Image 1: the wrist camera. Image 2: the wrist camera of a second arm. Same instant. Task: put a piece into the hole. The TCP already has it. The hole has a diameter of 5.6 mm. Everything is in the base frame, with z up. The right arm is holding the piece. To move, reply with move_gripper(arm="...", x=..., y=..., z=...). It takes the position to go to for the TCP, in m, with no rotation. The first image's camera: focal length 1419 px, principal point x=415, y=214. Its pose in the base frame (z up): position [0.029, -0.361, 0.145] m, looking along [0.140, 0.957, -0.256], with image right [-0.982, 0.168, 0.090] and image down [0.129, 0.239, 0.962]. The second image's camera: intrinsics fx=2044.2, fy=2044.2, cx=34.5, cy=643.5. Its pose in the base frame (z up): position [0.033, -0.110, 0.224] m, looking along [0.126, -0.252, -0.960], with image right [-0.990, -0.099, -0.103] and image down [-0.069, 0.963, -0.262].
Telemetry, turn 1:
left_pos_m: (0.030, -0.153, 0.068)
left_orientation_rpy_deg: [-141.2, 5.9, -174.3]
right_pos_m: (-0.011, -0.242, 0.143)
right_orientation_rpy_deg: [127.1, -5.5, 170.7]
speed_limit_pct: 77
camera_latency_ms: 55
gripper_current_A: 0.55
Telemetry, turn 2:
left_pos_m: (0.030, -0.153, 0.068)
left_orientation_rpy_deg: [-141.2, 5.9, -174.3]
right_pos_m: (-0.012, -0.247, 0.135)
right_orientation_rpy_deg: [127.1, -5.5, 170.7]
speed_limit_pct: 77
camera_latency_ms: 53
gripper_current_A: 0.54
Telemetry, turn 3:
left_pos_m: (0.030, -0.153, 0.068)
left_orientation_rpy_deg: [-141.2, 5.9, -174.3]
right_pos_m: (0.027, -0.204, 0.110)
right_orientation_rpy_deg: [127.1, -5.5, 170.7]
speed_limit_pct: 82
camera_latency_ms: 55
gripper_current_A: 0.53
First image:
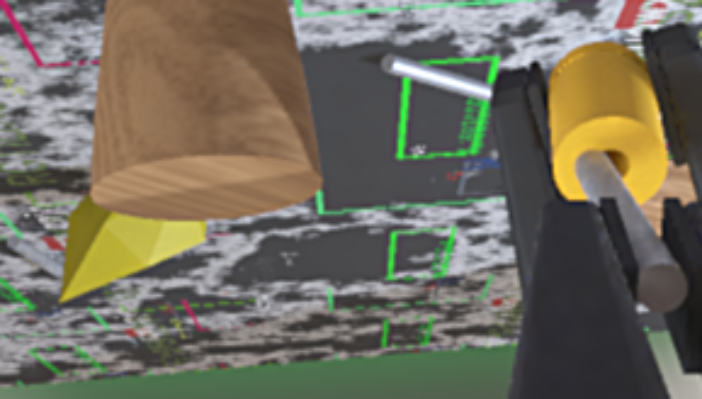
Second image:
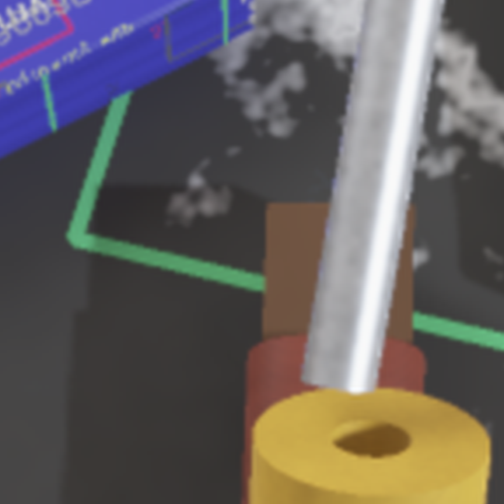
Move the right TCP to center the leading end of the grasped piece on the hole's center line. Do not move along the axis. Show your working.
Now at (0.027, -0.204, 0.110)
Move by (-0.003, 0.002, 0.001)
x: 0.027 - 0.003 = 0.024
y: -0.204 + 0.002 = -0.202
z: 0.110 + 0.001 = 0.111
Answer: move_gripper(arm="right", x=0.024, y=-0.202, z=0.111)
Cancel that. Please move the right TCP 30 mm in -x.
move_gripper(arm="right", x=-0.003, y=-0.204, z=0.110)
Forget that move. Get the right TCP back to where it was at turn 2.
move_gripper(arm="right", x=-0.012, y=-0.247, z=0.135)
